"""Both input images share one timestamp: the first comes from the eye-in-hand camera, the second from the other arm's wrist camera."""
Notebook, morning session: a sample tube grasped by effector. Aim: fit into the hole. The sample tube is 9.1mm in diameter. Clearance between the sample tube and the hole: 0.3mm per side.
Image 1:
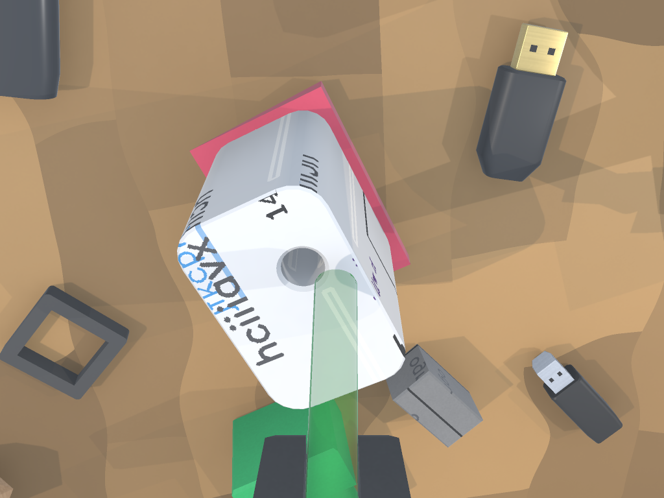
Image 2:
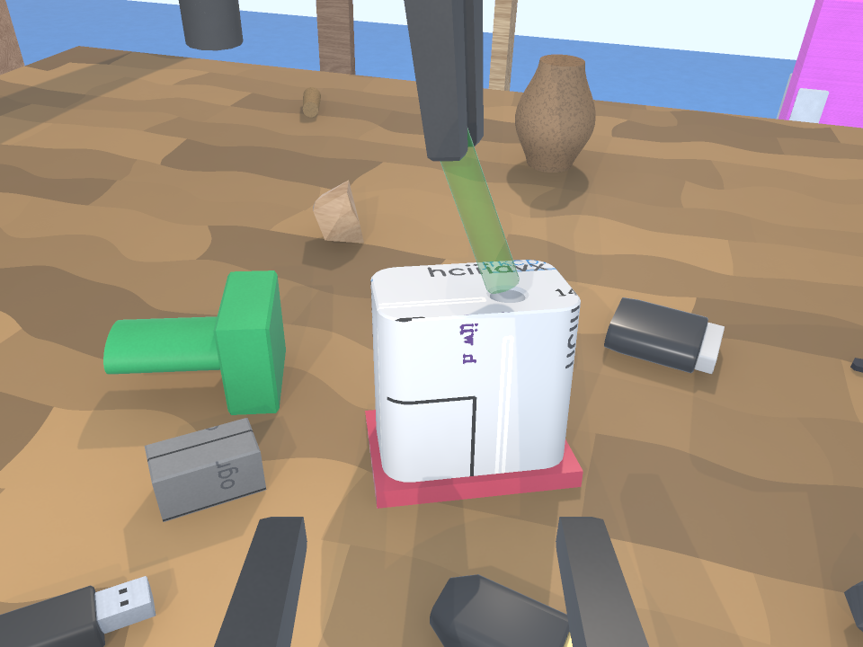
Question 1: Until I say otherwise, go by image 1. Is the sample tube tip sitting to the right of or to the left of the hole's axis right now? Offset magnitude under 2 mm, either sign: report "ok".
Right
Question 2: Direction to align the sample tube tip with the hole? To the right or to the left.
Left
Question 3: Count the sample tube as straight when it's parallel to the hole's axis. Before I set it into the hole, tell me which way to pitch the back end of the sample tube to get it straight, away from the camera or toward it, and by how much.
Toward the camera by 22°
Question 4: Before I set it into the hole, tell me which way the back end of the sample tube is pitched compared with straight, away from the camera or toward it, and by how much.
Away from the camera by 22°
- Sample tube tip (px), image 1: [335, 281]
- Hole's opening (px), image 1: [302, 269]
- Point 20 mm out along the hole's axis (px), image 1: [298, 321]
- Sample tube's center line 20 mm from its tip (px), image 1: [334, 363]
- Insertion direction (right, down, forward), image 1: [0.00, -0.48, 0.88]
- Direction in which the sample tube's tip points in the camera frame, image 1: [0.02, -0.77, 0.64]
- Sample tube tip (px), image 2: [503, 286]
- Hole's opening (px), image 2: [507, 293]
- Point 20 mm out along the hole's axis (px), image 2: [511, 224]
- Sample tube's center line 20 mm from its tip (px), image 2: [479, 216]
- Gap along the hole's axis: 5 mm
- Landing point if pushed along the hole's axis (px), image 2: [502, 304]
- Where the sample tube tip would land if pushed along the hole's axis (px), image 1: [335, 268]
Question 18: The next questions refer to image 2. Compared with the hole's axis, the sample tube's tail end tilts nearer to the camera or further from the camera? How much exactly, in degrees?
Further, 5°
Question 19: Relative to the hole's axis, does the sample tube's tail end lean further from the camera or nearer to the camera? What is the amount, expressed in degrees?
Further, 5°
